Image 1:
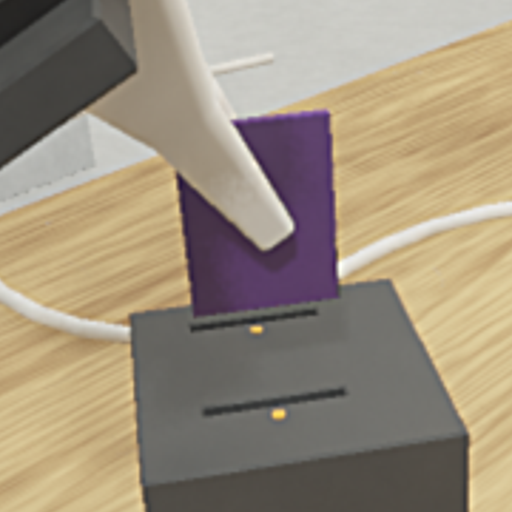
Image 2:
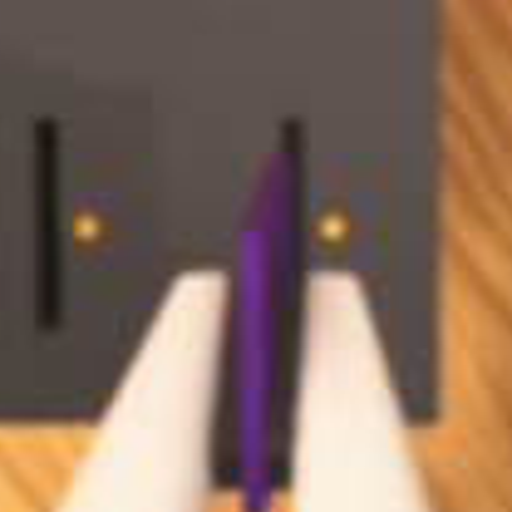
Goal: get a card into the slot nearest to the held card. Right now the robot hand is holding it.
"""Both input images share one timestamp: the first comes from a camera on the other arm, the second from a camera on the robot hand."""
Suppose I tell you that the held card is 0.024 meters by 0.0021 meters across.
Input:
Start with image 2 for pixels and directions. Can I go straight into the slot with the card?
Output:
Yes. It's lined up and straight, so push it straight in.
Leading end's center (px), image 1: [266, 305]
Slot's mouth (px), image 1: [275, 400]
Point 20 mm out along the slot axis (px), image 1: [266, 298]
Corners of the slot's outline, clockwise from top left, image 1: [202, 407], [343, 386], [346, 394], [203, 415]
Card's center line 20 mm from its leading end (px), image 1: [256, 193]
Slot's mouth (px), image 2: [293, 227]
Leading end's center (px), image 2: [280, 271]
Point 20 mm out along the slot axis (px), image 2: [281, 274]
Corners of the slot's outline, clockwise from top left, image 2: [281, 121], [304, 121], [305, 331], [282, 331]
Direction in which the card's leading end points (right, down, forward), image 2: [0.00, -0.09, 1.00]
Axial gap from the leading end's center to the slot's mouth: 19 mm
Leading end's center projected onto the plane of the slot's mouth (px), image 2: [292, 227]
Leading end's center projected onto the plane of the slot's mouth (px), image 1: [274, 400]
